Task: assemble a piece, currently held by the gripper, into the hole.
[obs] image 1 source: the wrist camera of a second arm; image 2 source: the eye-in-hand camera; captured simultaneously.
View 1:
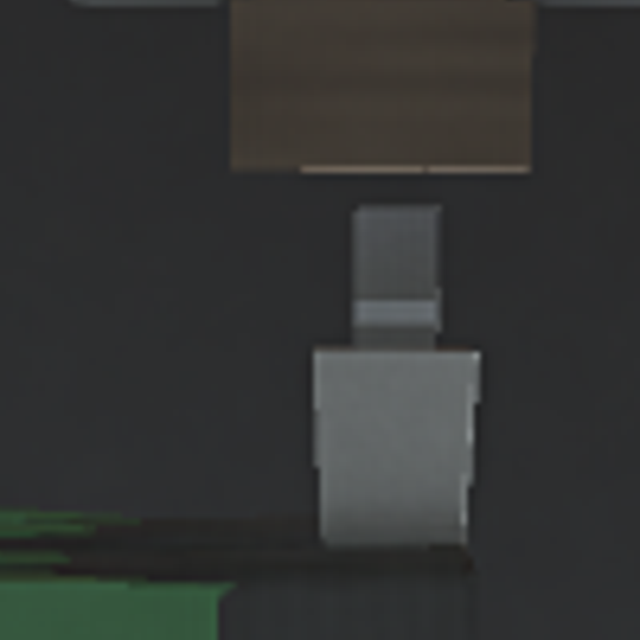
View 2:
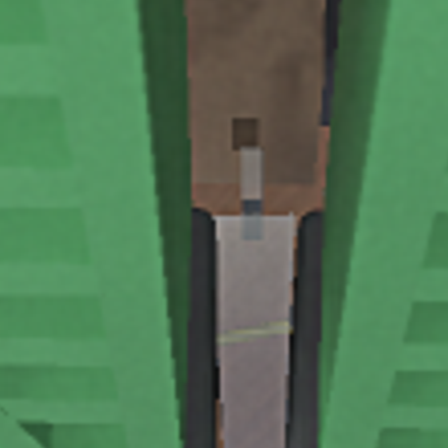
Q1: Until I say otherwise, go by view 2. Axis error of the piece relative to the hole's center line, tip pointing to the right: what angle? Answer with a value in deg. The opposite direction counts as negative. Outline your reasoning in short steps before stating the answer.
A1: Tip at (251, 162)
20 mm back along its center line: (253, 390)
If it were straight, that would be at (245, 390)
The difference has a component of 7.9 px to the right
At about 12.49 px/mm, that's 7.9 / 12.49 = 0.6 mm
Its tail end leans asin(0.6 / 20) = 2° that way, so its tip points to the left
Answer: -2

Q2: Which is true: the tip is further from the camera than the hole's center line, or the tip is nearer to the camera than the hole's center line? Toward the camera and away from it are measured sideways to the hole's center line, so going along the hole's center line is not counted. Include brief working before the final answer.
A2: View 2: tip at (251, 162), hole at (245, 134)
View 1: tip at (397, 208), hole at (380, 170)
Let g be the gap along the axis, d the offset away from view 2's camera, and s the offset to the right in view 2
s ≈ 0.6 mm
In view 2 it looks 2.1 mm out along the axis: 0.84 g + 0.54 d = 2.1
In view 1 it looks 0.9 mm across the axis (right is positive): 1.0 d + 0.01 s = 0.9
Solving: g = 1.9 mm, d = 0.9 mm
Answer: further
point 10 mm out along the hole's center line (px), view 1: (377, 368)
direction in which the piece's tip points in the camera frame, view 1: [0.01, -1.00, -0.08]
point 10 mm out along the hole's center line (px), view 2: (242, 247)
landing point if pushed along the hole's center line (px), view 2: (252, 141)
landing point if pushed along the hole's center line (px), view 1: (397, 170)
